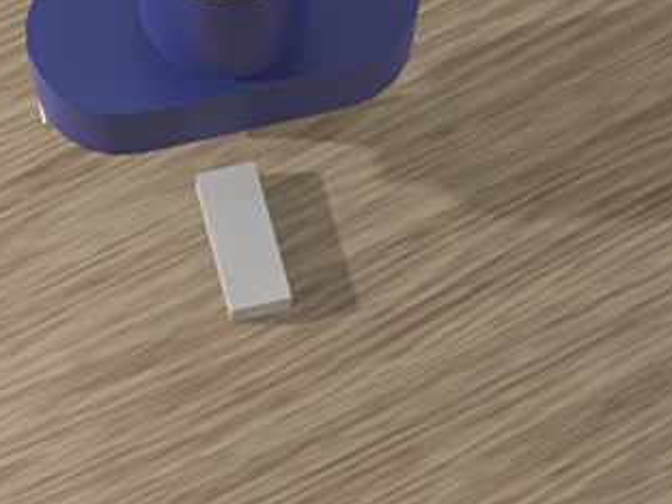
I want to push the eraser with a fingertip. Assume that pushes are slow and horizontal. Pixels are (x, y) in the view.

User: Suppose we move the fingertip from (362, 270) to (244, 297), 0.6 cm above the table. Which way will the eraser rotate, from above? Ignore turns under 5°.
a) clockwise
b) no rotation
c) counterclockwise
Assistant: a
